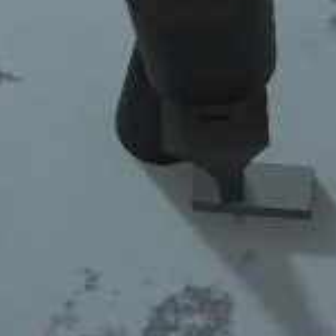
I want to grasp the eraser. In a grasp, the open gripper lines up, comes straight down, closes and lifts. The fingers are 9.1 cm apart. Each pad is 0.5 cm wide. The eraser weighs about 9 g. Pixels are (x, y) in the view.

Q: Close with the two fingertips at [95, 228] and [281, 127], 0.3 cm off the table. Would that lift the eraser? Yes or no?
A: No
